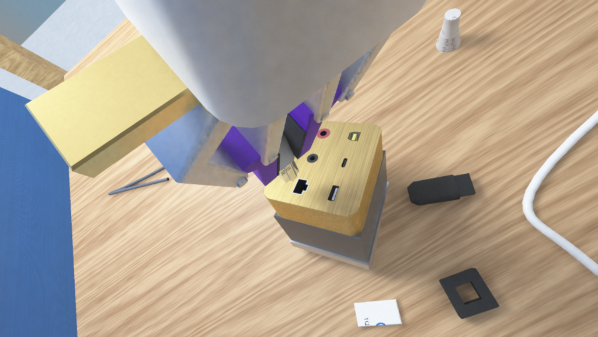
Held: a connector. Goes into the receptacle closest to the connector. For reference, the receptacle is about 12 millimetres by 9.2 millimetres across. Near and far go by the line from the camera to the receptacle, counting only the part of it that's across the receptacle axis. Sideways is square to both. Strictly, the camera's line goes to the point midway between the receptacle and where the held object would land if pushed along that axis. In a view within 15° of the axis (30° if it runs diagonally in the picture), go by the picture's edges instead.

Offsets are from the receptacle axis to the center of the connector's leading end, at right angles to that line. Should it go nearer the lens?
No
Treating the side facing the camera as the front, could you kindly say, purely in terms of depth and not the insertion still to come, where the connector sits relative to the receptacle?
In front of it
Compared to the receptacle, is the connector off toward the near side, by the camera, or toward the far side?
Toward the near side, 2.1 mm.
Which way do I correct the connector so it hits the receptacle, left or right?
right
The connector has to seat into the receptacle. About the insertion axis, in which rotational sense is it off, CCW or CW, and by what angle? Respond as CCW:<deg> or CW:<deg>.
CW:28
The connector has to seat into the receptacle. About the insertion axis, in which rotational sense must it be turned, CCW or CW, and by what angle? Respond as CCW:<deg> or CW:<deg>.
CCW:28
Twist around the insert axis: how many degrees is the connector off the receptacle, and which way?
28°, clockwise
